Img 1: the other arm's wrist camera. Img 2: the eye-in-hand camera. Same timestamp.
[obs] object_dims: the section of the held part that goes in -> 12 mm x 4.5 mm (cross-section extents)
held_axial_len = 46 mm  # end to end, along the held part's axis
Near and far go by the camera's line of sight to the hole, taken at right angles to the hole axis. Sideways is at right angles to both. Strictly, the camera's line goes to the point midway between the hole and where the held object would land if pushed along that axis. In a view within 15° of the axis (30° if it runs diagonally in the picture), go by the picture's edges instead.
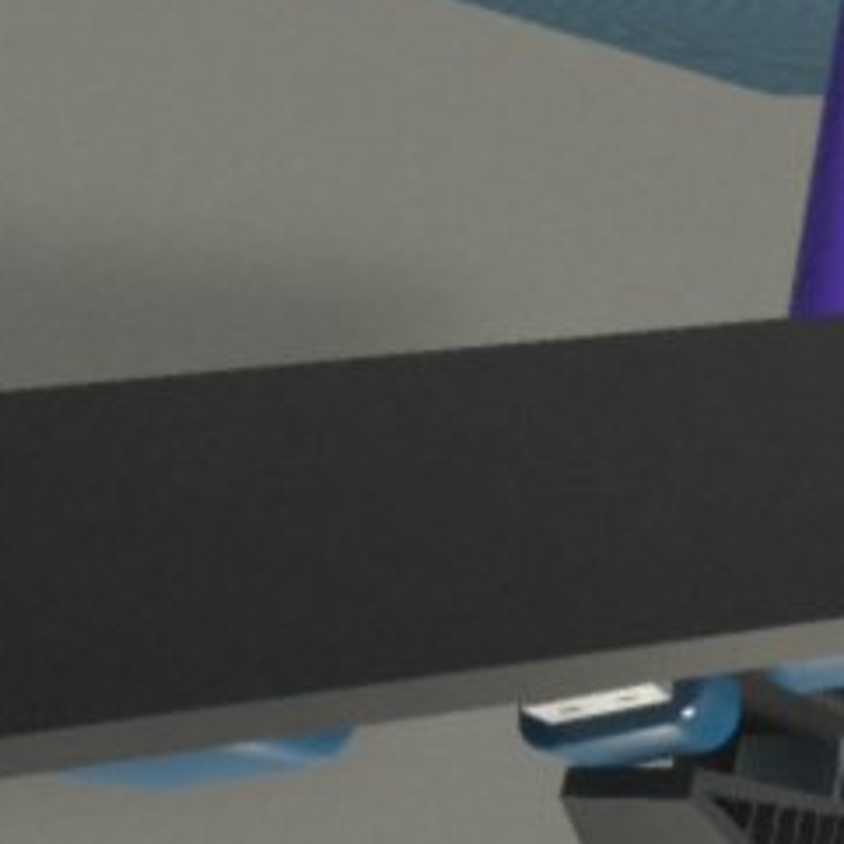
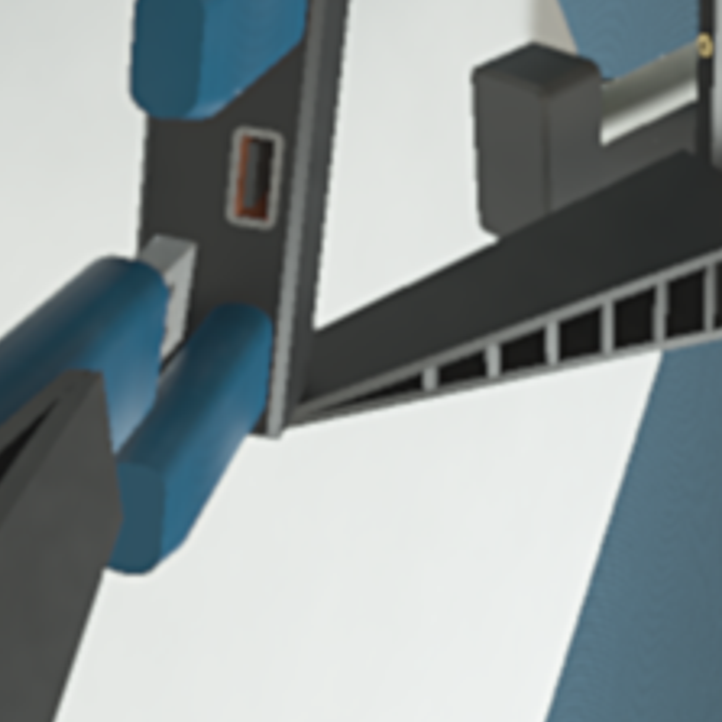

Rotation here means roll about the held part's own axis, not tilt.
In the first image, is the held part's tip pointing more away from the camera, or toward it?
toward

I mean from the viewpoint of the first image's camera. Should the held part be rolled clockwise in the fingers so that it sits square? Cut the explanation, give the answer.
yes
